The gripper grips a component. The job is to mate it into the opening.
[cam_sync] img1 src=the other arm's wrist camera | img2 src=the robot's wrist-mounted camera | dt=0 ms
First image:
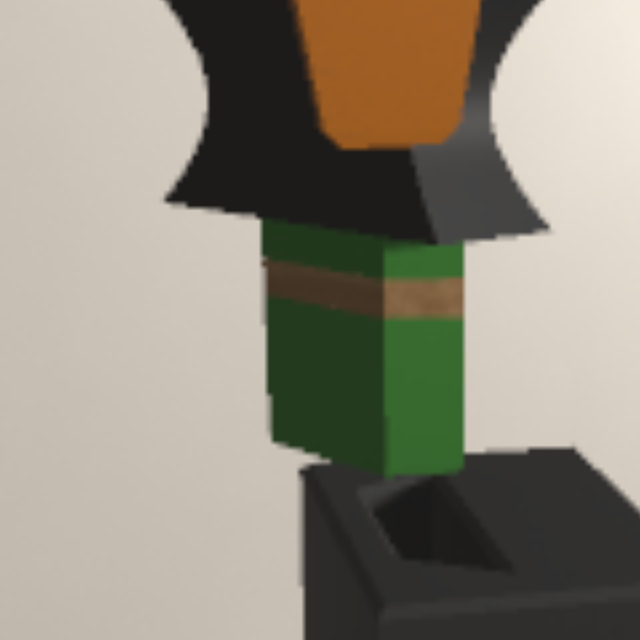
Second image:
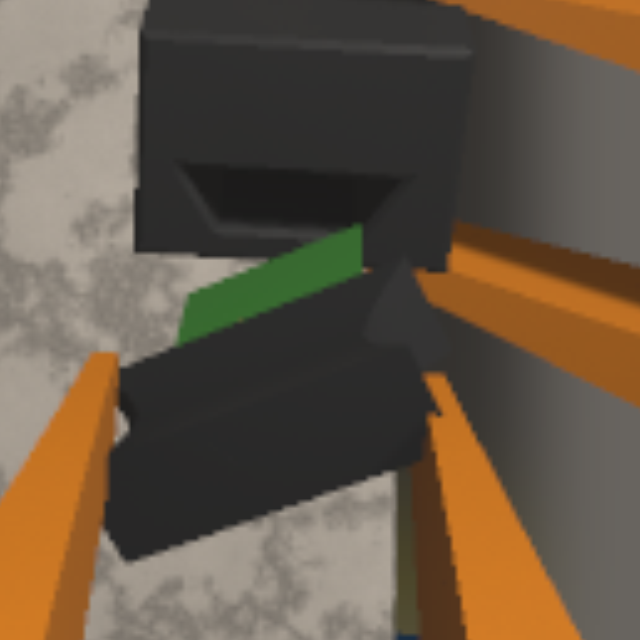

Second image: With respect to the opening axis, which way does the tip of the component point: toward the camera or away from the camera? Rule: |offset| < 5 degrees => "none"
none
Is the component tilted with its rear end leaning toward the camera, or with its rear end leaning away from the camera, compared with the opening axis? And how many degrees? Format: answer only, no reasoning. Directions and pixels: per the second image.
0 degrees
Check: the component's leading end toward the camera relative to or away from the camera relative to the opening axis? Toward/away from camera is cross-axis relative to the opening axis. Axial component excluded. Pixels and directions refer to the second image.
Away
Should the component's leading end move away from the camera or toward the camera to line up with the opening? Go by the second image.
Toward
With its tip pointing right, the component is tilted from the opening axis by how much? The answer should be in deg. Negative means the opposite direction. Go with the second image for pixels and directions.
3
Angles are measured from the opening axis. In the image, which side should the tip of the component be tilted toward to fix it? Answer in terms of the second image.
Left
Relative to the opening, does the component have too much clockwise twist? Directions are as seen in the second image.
No.
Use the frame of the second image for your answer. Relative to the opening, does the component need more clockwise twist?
Yes.
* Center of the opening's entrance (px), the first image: (424, 518)
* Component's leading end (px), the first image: (350, 453)
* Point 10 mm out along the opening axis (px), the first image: (424, 419)
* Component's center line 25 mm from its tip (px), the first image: (344, 184)
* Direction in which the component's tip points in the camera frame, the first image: [0.00, 0.94, 0.33]
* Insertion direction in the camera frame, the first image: [-0.02, 0.93, 0.38]
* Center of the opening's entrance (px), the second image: (289, 204)
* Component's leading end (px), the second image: (284, 277)
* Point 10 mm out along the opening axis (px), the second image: (288, 237)
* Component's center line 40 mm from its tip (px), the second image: (261, 448)
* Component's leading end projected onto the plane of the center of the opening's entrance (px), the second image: (284, 252)
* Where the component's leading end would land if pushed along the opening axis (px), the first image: (351, 523)
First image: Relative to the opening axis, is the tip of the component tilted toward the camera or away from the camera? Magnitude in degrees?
Toward, 3 degrees
